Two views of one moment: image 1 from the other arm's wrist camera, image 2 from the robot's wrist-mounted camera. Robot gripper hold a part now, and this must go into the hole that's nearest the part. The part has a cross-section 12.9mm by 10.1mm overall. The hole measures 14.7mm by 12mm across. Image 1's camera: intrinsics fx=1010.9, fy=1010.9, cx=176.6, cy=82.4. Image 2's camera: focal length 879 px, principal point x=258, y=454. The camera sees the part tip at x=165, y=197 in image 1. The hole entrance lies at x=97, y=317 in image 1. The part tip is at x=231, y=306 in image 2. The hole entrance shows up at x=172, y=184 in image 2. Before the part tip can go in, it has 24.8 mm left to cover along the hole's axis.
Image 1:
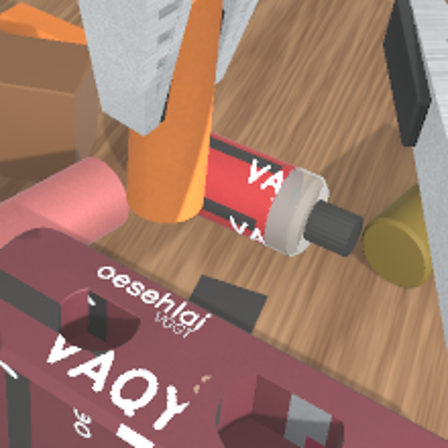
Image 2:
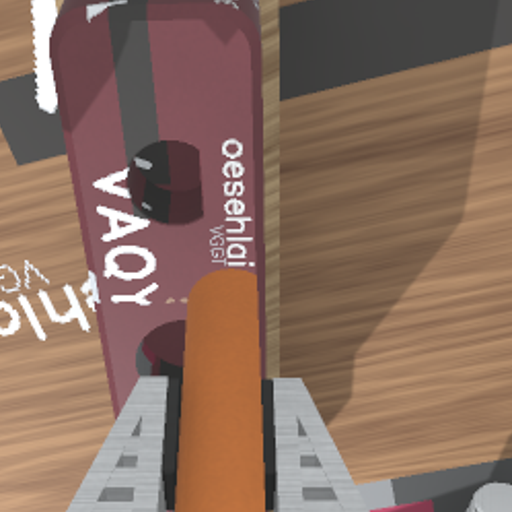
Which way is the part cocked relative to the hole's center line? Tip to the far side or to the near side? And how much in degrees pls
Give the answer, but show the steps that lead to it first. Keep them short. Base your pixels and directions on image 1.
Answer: If it were straight, the part would be seen about 50° from end-on
It's seen about 50° from end-on
Its back end leans 50 - 50 = 0°
Final answer: 0°

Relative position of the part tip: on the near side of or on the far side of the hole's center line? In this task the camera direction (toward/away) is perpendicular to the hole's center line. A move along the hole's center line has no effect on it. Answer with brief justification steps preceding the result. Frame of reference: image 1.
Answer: Image 1: tip at x=165, y=197, hole at x=97, y=317
Image 2: tip at x=231, y=306, hole at x=172, y=184
Let g be the gap along the axis, d the offset away from image 1's camera, and s the offset to the right in image 1
s ≈ 10.6 mm
In image 1 it looks 19.6 mm out along the axis: 0.69 g + 0.73 d - 0.03 s = 19.6
In image 2 it looks 15.8 mm out along the axis: 0.47 g - 0.63 d + 0.62 s = 15.8
Solving: g = 24.8 mm, d = 3.8 mm
Final answer: far side

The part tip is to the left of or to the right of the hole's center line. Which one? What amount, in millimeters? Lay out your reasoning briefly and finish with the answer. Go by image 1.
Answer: Tip at x=165, y=197, hole at x=97, y=317
Gap along the axis ≈ 24.8 mm
Pushed straight in, it lands at x=157, y=303
Its miss has a component of 59.3 px right
Scale that way ≈ 5.61 px/mm
Offset = 59.3 / 5.61 = 10.6 mm
Final answer: right, 10.6 mm

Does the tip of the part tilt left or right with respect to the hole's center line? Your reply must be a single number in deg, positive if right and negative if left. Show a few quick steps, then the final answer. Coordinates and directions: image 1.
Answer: Tip at x=165, y=197
20 mm back along its center line: x=171, y=98
If it were straight, that would be at x=171, y=98
The difference has a component of 0.3 px right
At about 6.41 px/mm, that's 0.3 / 6.41 = 0.0 mm
Its back end leans asin(0.0 / 20) = 0° that way
Final answer: 0

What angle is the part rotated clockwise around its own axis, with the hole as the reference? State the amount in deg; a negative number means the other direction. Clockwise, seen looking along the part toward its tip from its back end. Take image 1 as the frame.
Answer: 2
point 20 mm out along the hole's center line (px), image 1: x=99, y=232
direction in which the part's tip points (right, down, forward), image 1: [-0.06, 0.83, 0.55]
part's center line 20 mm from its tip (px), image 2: x=231, y=396
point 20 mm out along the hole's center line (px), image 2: x=165, y=252
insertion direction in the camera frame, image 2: [-0.02, -0.71, 0.71]
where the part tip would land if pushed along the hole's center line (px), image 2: x=231, y=218

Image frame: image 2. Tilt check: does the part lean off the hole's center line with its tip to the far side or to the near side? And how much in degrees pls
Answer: 0°
